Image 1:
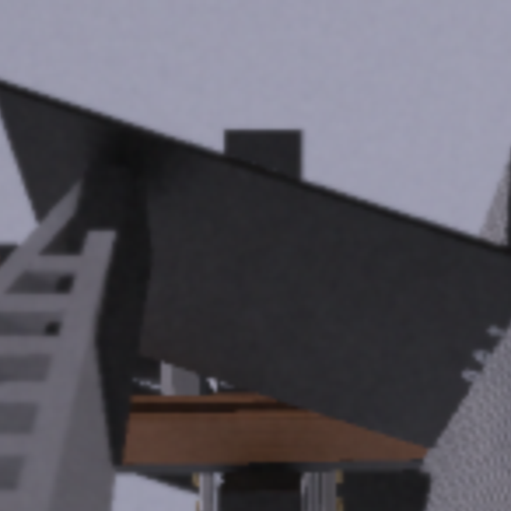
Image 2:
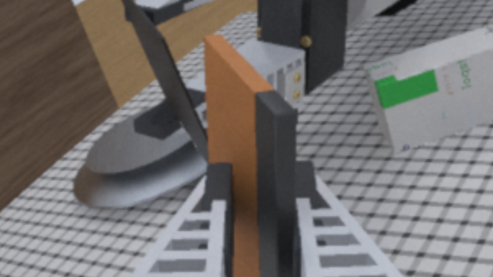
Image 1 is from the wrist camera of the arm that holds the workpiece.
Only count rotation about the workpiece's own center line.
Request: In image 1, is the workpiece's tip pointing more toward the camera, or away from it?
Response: Away
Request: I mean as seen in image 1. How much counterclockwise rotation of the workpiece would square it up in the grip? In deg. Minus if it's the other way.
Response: 19
